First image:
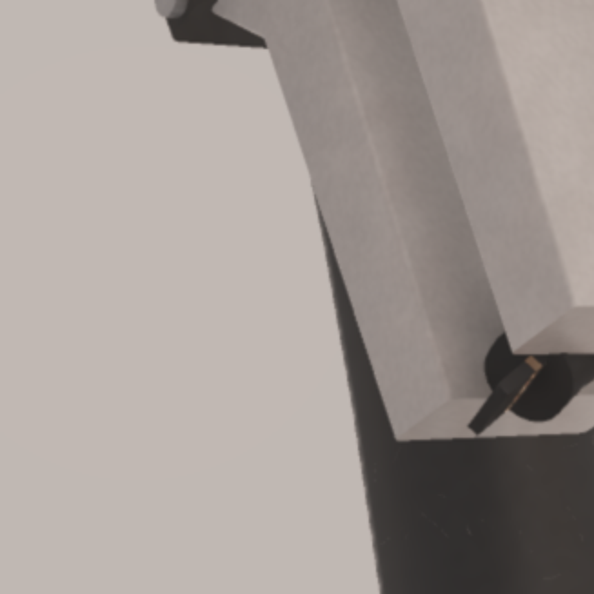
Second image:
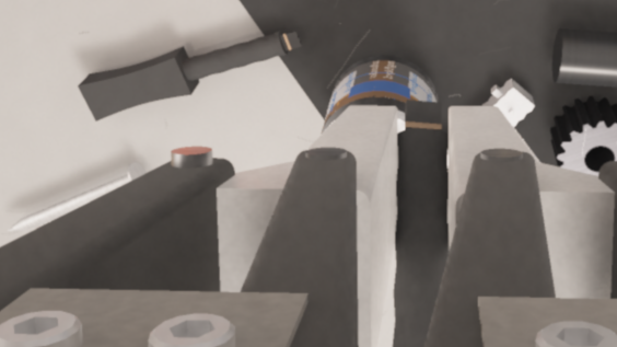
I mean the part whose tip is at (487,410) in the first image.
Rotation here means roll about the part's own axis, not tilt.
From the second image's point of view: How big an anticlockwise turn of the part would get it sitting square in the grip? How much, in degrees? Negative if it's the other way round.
12
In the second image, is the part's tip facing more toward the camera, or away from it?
Away
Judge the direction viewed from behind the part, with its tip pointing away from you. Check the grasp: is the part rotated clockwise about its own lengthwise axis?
Yes
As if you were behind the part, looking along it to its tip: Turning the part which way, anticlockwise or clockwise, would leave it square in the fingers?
Anticlockwise
